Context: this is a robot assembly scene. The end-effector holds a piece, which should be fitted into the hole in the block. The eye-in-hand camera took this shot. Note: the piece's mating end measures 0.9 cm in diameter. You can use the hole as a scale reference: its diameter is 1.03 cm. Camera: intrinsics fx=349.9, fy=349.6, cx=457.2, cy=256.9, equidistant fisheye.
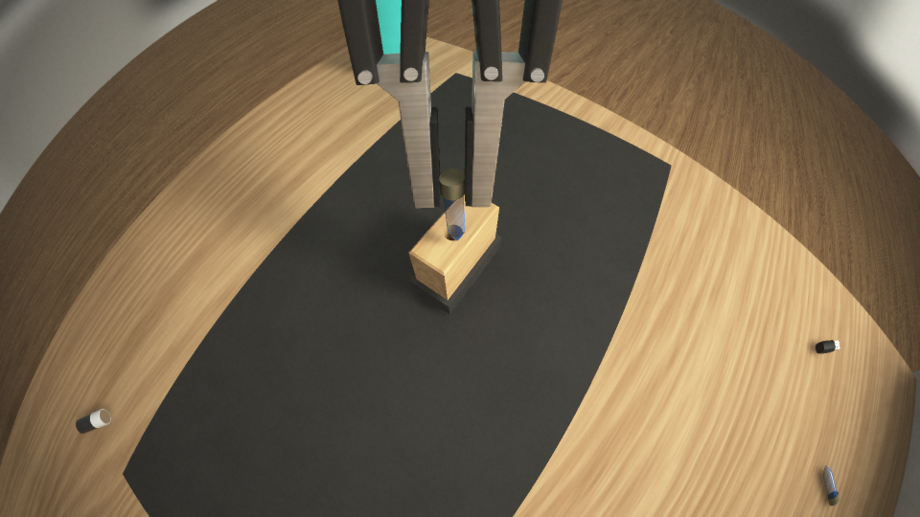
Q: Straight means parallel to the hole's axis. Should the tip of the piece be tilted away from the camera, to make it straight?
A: Yes
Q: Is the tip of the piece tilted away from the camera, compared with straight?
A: No
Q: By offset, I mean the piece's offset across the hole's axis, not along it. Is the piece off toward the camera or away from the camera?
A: toward the camera
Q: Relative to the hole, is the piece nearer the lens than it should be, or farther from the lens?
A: Nearer
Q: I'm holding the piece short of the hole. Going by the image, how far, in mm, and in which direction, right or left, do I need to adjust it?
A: 1.9 mm, left
